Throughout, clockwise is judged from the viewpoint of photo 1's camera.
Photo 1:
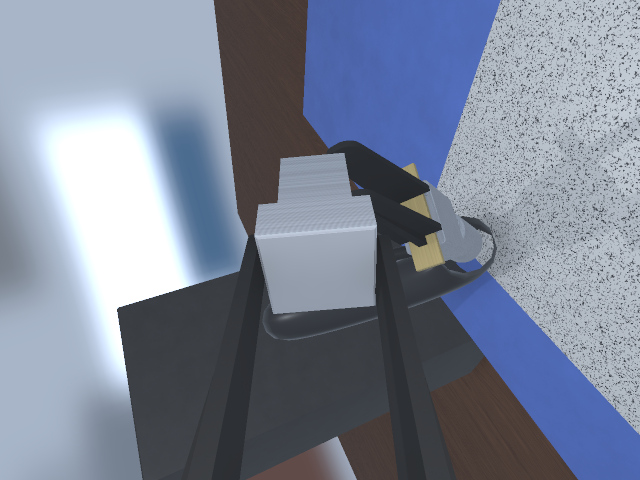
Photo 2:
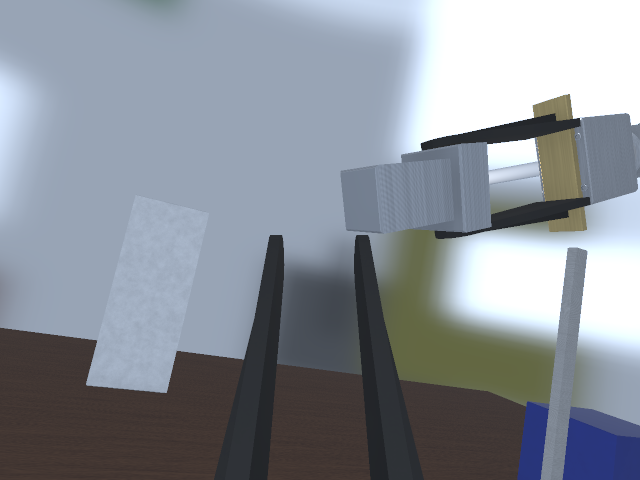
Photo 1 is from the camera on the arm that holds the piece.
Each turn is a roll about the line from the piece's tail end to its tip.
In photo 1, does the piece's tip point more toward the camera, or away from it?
away
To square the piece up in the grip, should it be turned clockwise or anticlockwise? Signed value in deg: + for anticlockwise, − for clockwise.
-4.6
